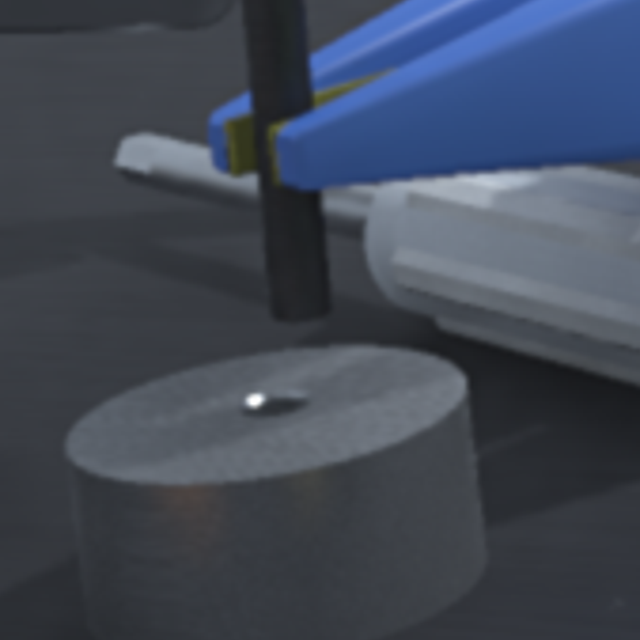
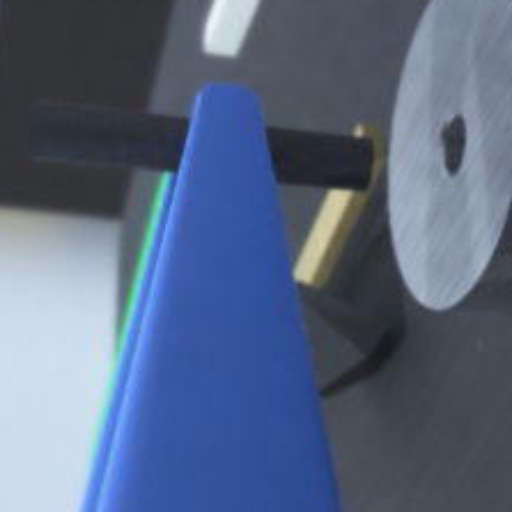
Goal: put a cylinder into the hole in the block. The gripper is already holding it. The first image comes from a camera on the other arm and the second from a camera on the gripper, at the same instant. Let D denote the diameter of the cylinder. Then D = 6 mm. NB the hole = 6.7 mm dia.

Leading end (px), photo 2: [367, 164]
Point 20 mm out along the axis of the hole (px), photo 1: [250, 197]
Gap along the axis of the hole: 8.8 mm
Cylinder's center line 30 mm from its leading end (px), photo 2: [84, 135]
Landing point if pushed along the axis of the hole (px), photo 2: [443, 174]
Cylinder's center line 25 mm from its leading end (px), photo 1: [278, 55]
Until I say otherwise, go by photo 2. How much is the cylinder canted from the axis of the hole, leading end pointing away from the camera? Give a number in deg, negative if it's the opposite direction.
-4.8
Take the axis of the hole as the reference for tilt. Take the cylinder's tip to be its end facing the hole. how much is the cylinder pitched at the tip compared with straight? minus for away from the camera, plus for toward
+4.8°
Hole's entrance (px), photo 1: [275, 404]
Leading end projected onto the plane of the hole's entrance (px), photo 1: [312, 401]
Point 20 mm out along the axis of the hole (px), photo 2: [273, 121]
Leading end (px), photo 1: [301, 311]
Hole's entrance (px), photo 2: [452, 144]
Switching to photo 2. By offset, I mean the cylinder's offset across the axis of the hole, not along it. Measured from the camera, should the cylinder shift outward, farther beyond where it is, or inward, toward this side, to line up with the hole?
Inward
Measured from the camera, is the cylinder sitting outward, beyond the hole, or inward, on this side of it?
Outward
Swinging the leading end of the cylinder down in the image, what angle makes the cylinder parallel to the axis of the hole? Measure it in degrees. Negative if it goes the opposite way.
+1.0
